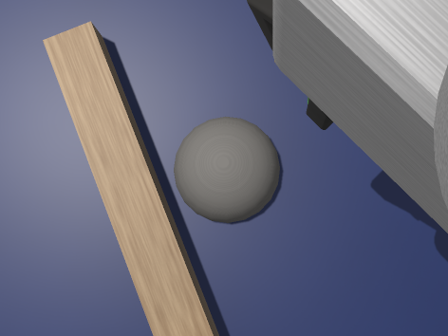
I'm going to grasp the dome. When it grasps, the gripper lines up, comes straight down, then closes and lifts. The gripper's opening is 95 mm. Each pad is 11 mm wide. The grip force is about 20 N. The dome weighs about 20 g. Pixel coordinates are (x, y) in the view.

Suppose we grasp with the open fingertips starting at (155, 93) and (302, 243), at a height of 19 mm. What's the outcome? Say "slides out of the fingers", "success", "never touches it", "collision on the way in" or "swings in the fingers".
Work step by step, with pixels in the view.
Way in: clear.
The fingers overlap it by 6 mm from their tips.
They meet a corner or a slope.
That's too steep for friction to hold.
Answer: slides out of the fingers
